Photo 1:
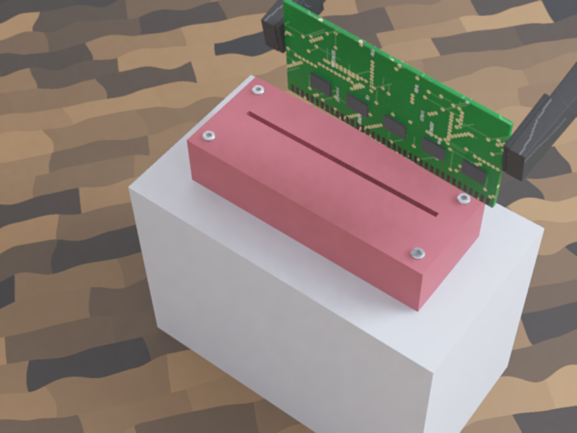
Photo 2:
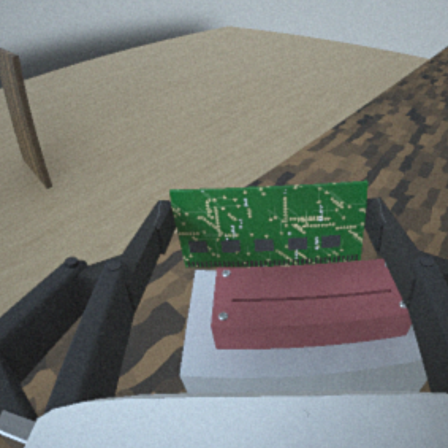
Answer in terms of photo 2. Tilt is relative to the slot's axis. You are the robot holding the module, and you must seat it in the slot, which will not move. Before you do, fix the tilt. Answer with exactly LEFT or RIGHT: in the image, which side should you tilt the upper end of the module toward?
RIGHT
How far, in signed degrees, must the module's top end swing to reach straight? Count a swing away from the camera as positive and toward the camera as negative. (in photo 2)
-4°
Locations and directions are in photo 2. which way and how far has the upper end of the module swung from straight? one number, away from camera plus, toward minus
+4°
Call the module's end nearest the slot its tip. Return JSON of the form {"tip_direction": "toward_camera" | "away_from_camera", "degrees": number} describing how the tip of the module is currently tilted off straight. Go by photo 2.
{"tip_direction": "toward_camera", "degrees": 4}
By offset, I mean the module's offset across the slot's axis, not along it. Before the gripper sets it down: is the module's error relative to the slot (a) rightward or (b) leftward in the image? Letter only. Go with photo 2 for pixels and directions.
b
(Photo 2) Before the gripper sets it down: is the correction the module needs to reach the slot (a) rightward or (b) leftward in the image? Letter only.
a
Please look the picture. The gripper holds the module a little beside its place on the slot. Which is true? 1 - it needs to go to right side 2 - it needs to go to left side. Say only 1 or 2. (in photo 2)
1
